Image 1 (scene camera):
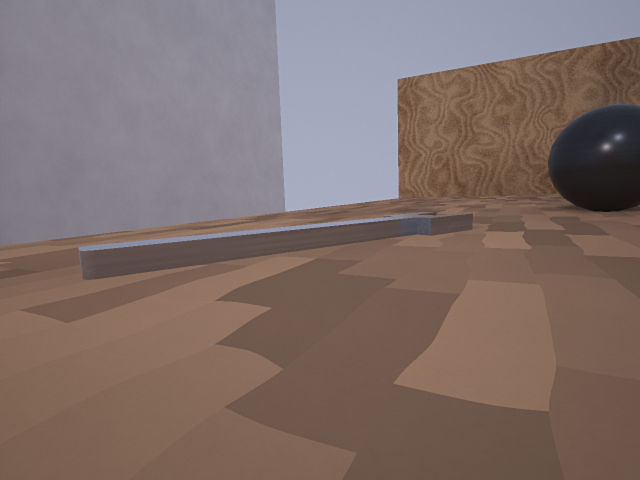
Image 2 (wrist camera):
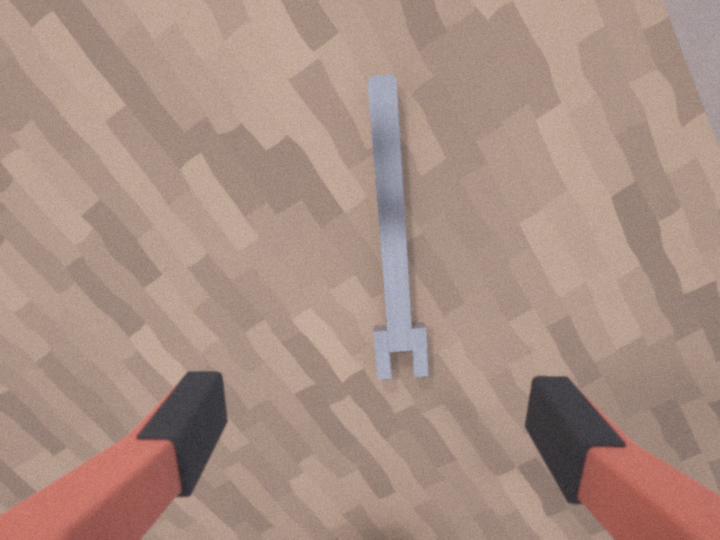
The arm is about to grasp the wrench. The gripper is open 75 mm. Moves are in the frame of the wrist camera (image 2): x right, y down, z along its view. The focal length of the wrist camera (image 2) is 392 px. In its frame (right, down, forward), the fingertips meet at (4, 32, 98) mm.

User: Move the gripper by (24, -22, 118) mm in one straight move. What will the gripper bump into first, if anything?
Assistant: Nothing
